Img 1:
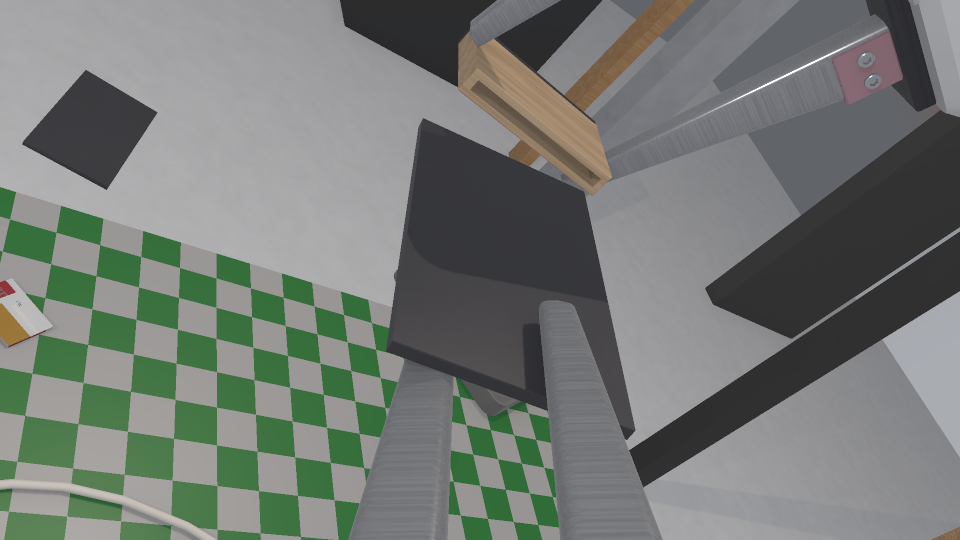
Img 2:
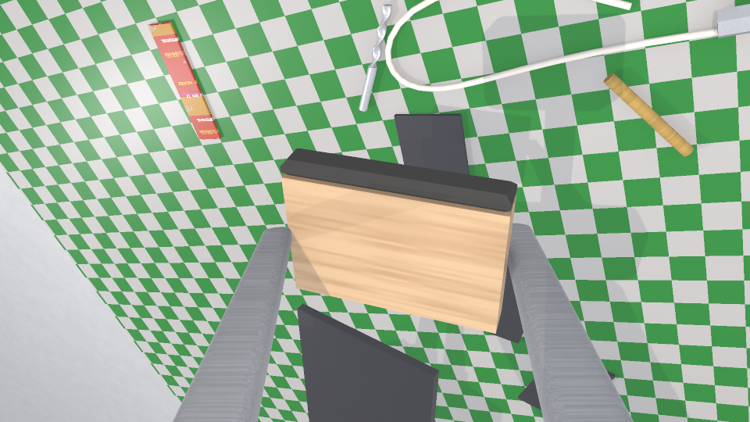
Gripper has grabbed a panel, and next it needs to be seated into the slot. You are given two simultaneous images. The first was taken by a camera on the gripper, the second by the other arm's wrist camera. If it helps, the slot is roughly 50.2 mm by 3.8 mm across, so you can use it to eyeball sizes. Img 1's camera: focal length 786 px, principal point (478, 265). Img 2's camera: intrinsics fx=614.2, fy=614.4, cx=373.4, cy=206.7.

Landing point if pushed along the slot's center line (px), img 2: (361, 281)

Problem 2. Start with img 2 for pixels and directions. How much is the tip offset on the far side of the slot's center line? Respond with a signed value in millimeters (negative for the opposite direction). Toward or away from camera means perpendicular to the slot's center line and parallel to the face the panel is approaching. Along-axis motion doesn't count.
7.8

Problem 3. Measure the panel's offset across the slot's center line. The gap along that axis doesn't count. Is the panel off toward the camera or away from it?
away
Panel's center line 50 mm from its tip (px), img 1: (509, 266)
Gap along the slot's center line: 22.5 mm
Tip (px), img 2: (364, 337)
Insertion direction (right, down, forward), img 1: [-0.02, -0.59, 0.81]
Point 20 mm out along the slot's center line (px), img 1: (543, 169)
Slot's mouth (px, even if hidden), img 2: (396, 300)
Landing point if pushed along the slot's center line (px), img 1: (500, 122)
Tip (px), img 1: (503, 159)

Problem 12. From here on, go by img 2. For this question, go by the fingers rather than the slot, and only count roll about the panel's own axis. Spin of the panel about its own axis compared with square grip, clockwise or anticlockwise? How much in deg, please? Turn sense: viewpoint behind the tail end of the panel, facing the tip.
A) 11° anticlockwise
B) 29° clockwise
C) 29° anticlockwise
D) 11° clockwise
B
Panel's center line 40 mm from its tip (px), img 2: (365, 419)

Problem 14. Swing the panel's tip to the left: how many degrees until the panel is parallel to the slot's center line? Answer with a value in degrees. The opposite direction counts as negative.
1

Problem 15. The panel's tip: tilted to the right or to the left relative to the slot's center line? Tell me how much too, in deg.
Right, 1°
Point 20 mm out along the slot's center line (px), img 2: (396, 350)
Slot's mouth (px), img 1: (538, 136)

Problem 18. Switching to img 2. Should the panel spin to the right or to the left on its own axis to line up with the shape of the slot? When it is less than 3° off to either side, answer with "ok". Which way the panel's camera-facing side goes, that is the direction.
Right

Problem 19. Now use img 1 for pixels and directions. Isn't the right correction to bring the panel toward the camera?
No

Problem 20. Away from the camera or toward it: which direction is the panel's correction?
Away from the camera.

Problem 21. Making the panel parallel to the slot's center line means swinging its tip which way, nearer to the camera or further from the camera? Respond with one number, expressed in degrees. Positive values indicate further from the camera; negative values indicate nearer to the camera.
-1

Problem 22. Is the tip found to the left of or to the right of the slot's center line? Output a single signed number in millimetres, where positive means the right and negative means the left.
-10.6

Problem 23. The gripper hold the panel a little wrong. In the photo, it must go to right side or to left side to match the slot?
Right side
